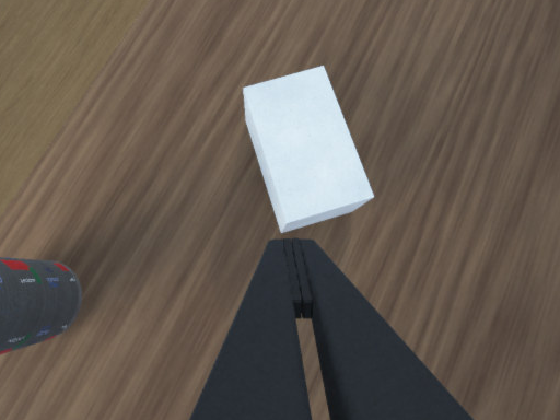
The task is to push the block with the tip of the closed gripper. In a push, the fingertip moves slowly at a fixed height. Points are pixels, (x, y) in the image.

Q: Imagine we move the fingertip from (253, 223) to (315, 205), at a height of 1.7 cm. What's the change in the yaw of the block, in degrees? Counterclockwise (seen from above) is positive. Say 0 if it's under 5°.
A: 28
